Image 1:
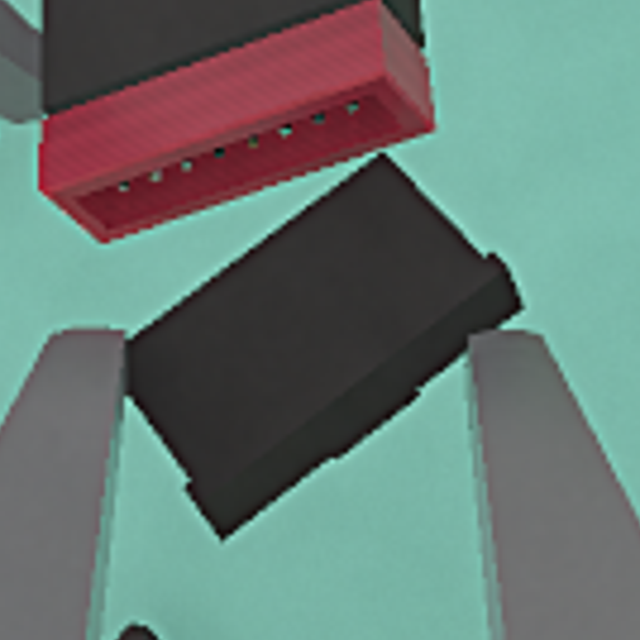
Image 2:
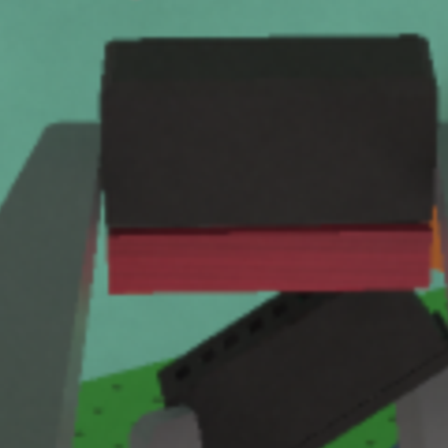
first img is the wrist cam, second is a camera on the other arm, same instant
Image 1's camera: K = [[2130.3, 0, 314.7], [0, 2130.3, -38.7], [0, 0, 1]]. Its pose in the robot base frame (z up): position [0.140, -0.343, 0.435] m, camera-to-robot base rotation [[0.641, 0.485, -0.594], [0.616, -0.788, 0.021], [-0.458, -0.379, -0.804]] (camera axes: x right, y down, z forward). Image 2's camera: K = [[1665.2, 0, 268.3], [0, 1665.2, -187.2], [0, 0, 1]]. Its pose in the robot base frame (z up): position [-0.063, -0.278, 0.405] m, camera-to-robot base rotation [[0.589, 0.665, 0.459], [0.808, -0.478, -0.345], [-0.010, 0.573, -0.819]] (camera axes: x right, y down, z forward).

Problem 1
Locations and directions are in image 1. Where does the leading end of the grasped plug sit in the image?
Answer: [253, 269]

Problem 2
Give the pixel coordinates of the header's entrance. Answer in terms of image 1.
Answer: [236, 164]

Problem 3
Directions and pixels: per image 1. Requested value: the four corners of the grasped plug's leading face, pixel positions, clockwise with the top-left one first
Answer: [100, 356], [381, 148], [398, 187], [125, 391]

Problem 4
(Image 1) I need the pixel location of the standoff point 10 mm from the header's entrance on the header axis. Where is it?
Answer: [242, 272]

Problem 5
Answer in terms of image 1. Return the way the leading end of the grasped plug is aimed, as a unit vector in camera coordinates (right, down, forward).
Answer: [-0.54, -0.52, 0.66]

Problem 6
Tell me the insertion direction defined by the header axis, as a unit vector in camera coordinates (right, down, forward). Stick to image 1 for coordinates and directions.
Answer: [-0.07, -0.77, 0.63]

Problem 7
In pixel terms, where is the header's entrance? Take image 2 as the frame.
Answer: [268, 262]

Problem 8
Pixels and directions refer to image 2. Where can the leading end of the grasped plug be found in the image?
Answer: [268, 317]

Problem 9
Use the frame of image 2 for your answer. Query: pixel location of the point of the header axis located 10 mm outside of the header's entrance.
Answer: [268, 340]

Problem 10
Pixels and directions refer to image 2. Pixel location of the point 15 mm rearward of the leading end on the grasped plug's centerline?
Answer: [339, 405]

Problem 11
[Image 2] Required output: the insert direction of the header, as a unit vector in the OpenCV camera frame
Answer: [0.00, -0.91, -0.41]

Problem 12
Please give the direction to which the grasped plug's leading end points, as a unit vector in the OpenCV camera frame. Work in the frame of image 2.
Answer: [-0.50, -0.76, -0.42]

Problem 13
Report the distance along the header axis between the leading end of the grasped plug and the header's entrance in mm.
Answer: 8.8 mm

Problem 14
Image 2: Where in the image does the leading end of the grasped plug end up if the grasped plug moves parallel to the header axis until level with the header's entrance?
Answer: [268, 249]

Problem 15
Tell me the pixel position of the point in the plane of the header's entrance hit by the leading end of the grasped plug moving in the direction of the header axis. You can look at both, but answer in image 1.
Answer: [248, 176]

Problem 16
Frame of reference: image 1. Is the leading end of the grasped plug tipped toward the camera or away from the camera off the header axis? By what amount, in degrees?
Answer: Away, 11°

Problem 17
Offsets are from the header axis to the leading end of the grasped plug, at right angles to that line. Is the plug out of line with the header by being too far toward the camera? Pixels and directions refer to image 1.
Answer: No

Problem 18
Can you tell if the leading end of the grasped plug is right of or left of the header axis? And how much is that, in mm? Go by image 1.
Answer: Right, 0.9 mm

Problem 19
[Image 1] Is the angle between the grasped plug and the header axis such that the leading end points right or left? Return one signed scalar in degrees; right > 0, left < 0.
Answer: -29

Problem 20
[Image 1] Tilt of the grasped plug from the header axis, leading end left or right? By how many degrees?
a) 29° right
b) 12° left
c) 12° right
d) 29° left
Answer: d

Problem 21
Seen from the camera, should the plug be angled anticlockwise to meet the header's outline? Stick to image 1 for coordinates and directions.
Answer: Yes

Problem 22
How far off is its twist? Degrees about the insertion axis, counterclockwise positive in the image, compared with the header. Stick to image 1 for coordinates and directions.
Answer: -12

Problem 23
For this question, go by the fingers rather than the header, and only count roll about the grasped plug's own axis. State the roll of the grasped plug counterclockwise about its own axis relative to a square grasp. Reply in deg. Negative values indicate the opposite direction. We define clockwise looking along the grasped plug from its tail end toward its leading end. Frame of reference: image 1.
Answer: +20

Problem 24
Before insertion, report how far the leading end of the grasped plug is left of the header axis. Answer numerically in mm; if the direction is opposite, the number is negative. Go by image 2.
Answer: 0.0
